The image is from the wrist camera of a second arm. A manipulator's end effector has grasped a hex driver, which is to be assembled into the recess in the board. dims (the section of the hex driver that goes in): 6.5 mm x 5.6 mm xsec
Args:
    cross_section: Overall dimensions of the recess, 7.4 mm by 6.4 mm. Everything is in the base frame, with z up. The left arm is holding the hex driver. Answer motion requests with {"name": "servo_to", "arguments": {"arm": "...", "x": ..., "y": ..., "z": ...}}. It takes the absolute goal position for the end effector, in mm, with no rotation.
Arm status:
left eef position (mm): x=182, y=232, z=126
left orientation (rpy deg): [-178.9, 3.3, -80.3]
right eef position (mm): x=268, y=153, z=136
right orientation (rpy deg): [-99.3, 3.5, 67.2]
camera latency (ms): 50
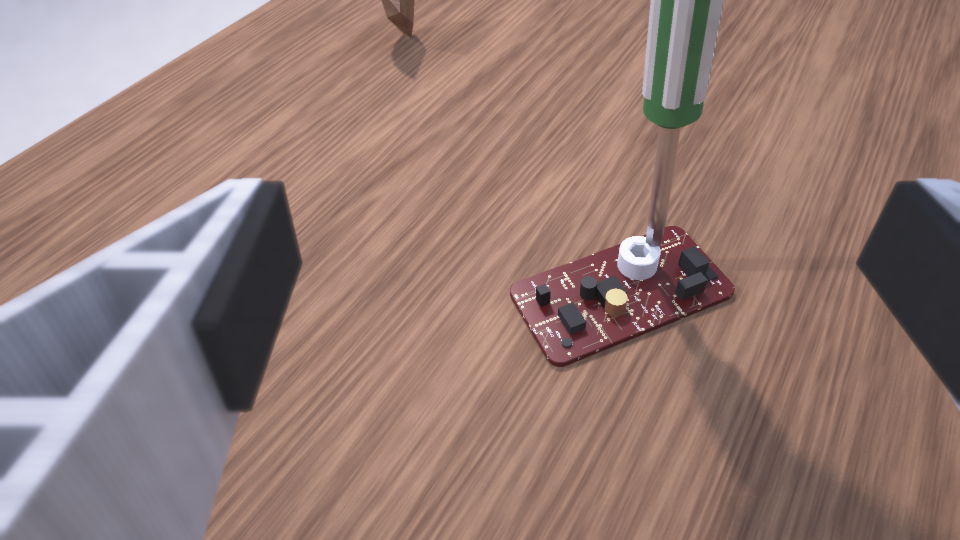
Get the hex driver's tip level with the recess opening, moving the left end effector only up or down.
{"name": "servo_to", "arguments": {"arm": "left", "x": 182, "y": 232, "z": 124}}

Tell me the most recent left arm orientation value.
[-178.9, 3.3, -80.3]
